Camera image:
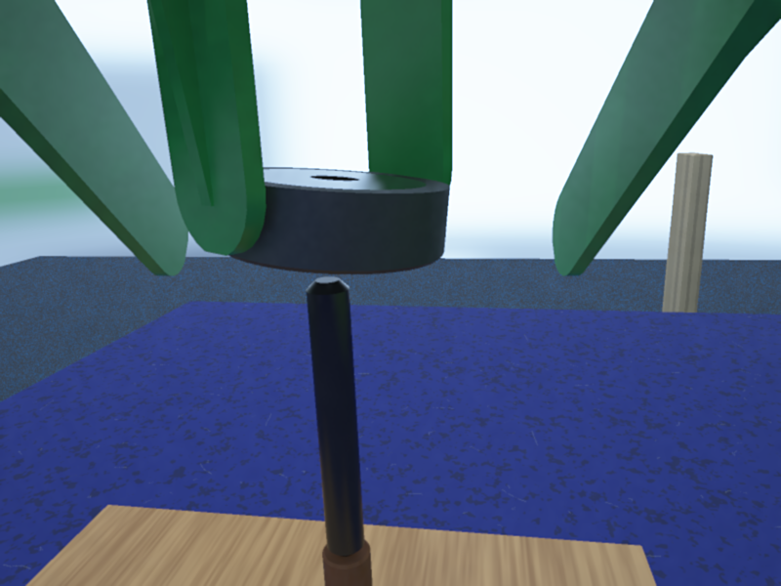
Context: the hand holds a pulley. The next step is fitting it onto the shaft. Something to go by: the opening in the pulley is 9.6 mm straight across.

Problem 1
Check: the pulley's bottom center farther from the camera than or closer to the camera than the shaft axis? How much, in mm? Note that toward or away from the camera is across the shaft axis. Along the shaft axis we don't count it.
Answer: 1.8 mm closer

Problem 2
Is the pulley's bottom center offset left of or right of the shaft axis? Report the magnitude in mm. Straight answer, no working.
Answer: 1.5 mm right

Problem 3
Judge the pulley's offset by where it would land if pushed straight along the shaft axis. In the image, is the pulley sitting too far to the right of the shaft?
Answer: Yes

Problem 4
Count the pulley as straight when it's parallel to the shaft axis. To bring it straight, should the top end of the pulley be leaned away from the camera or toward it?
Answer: Lean it 2 degrees away from the camera.

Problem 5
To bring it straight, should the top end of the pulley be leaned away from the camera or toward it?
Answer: Lean it 2 degrees away from the camera.

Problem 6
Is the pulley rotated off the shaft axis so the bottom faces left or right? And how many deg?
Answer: 6° left

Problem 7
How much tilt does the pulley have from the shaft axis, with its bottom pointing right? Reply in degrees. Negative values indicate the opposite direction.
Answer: -6

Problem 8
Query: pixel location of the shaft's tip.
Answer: (326, 279)

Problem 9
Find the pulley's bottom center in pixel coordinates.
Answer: (332, 246)

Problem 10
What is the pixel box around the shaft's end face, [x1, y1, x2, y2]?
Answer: [315, 276, 338, 282]

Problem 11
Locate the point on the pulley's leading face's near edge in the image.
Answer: (334, 275)

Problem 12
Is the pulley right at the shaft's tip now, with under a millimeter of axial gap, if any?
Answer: no

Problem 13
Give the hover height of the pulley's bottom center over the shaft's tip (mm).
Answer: 7.2

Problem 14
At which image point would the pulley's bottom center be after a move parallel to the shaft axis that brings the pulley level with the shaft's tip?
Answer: (334, 281)

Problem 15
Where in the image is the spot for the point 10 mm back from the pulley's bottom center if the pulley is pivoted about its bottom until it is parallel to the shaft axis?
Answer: (328, 196)
